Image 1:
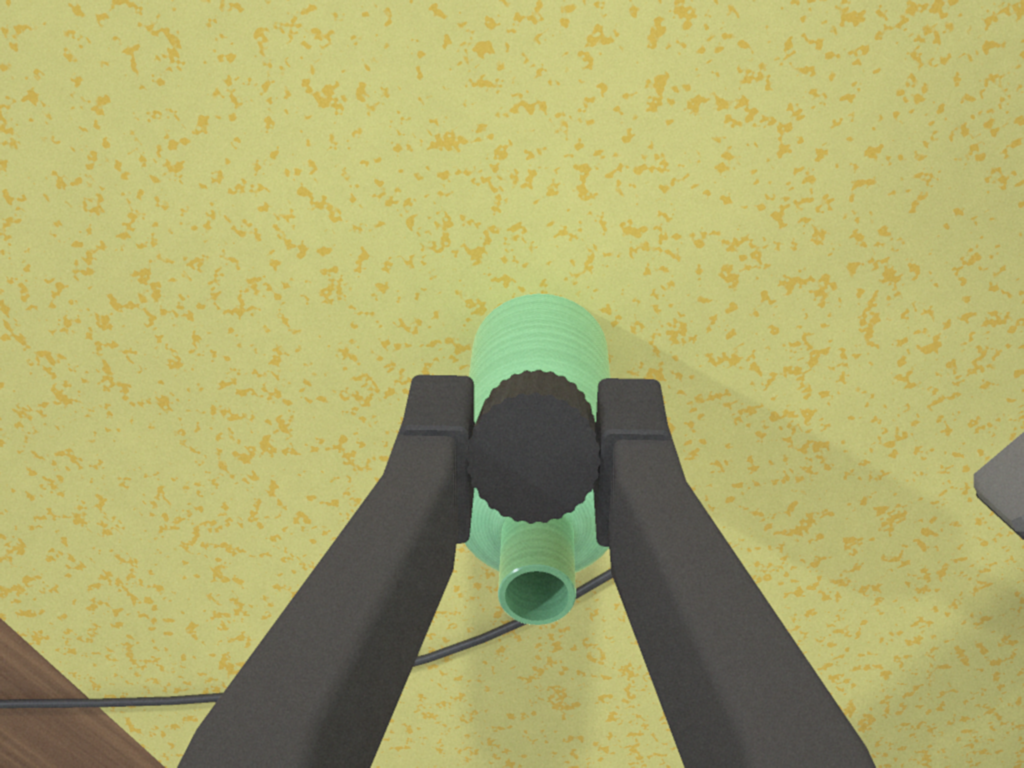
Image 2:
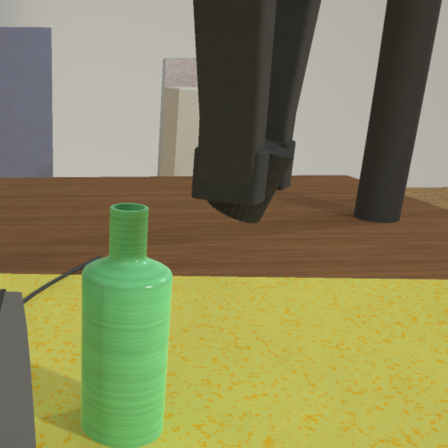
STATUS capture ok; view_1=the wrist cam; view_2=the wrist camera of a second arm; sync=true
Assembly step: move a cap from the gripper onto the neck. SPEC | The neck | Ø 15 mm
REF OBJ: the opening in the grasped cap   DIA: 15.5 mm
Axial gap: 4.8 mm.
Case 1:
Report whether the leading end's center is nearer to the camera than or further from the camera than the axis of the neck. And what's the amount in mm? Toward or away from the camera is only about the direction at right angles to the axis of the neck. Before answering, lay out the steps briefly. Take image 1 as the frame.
Image 1: leading end at (536, 427), neck at (536, 596)
Image 2: leading end at (233, 208), neck at (129, 207)
Let g be the gap along the axis, d the offset away from image 1's camera, and s the offset to the right in image 1
s ≈ -0.5 mm
In image 1 it looks -28.2 mm out along the axis: 0.65 g + 0.76 d = -28.2
In image 2 it looks 0.3 mm out along the axis: 0.97 g + 0.11 d - 0.2 s = 0.3
Solving: g = 4.9 mm, d = -41.3 mm
=> nearer, 41.3 mm
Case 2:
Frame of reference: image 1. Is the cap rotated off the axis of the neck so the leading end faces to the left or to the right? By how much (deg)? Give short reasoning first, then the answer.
Leading end at (536, 427)
20 mm back along its center line: (533, 452)
If it were straight, that would be at (535, 495)
The difference has a component of 2.2 px to the left
At about 6.52 px/mm, that's 2.2 / 6.52 = 0.3 mm
Its tail end leans asin(0.3 / 20) = 1° that way, so its leading end points to the right
=> right, 1 degree
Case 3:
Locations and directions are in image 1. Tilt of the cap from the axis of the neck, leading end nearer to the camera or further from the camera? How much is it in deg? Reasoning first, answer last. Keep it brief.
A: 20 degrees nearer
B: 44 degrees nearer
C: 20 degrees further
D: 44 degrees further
Leading end at (536, 427)
20 mm back along its center line: (533, 452)
If it were straight, that would be at (535, 495)
The difference has a component of 38.0 px nearer to the camera
At about 5.42 px/mm, that's 38.0 / 5.42 = 7.0 mm
Its tail end leans asin(7.0 / 20) = 20° that way, so its leading end points further from the camera
=> C
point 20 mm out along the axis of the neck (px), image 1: (535, 671)
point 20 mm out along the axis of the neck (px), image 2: (131, 155)
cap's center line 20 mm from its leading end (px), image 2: (259, 156)
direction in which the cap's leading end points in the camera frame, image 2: [-0.31, 0.82, 0.49]
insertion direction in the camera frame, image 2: [-0.01, 0.94, 0.34]
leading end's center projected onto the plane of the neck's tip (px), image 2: (231, 222)
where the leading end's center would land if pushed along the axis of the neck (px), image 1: (536, 412)
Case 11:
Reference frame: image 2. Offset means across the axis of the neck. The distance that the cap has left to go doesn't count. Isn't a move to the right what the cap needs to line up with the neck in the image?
No
